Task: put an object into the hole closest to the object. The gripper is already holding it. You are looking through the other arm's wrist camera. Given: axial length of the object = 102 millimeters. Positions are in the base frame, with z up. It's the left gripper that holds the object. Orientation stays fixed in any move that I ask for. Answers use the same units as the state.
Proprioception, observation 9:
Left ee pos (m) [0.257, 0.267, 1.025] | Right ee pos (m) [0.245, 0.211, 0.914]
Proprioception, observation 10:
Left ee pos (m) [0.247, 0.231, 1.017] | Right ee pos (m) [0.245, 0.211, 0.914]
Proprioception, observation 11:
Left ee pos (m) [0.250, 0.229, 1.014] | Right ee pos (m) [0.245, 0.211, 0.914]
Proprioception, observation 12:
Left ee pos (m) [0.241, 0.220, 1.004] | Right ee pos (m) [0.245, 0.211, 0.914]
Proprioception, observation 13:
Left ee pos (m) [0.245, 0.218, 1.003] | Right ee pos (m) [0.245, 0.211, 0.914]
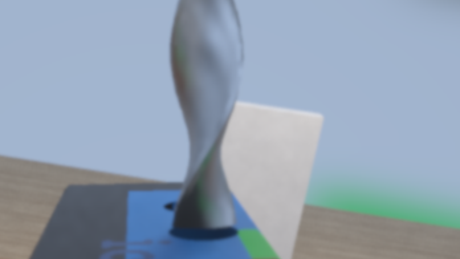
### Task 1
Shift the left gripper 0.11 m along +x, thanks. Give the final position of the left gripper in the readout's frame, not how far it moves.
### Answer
[0.355, 0.218, 1.003]
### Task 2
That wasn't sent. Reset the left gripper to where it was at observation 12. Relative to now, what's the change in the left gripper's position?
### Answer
[-0.004, 0.002, 0.001]
